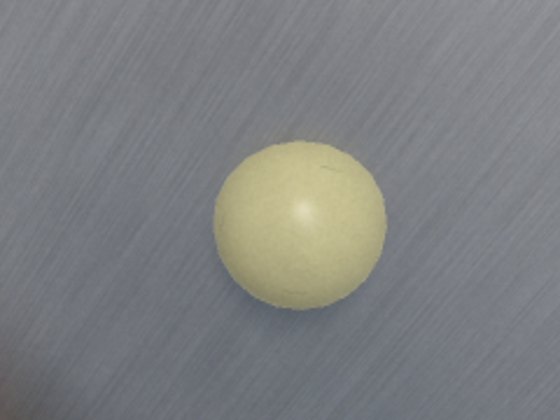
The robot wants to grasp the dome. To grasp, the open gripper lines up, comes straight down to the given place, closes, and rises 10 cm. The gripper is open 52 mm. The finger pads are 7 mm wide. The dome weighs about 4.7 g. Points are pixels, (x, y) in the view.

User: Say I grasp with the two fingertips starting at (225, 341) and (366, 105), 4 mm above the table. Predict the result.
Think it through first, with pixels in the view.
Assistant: Way in: clear.
The fingers overlap it by 12 mm from their tips.
Width at the pads: 29 mm
Once gripped, the pads press on it about 15° from head-on.
Weight: about 4.7 g
Center of mass: (300, 236), 1 mm horizontally from the middle of where it's gripped
The pads can hold that.
Answer: It's held firmly, and lifts cleanly.
